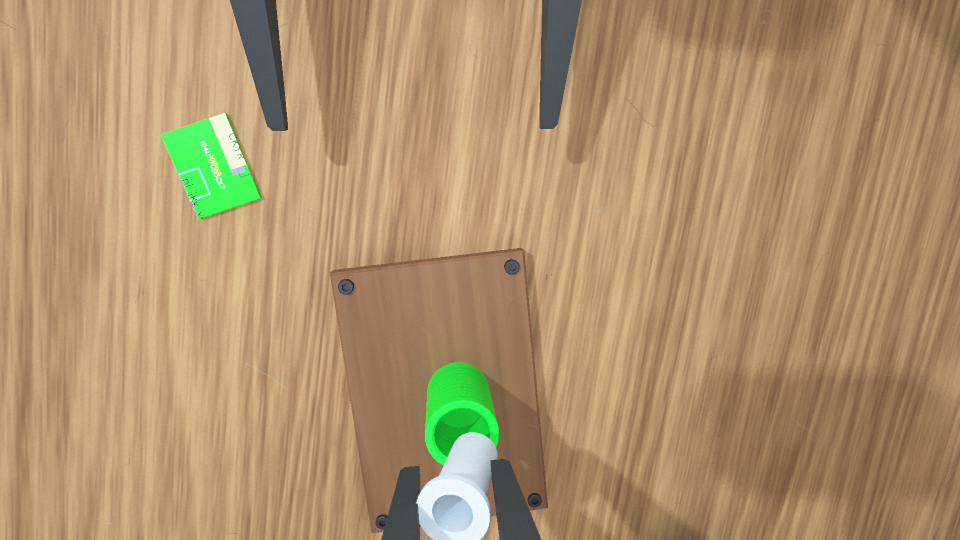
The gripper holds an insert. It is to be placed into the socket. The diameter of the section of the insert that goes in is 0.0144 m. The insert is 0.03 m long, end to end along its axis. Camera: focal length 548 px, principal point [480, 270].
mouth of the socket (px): [462, 436]
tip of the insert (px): [474, 454]
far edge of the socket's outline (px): [465, 461]
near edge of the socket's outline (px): [459, 409]
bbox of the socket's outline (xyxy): [434, 409, 490, 461]
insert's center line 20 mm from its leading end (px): [460, 490]
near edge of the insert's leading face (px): [472, 432]
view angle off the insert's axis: 31 degrees
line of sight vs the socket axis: 27 degrees
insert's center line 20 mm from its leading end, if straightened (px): [479, 490]
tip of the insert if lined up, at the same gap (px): [463, 449]
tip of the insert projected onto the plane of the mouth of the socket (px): [472, 440]
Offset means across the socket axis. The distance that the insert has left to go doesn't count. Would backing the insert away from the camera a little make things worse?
Yes
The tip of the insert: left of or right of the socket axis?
right
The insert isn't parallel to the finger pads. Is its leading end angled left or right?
right
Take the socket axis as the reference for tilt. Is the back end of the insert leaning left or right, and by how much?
Left, 15°
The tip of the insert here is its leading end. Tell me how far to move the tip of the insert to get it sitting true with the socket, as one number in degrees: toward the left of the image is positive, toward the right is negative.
15°
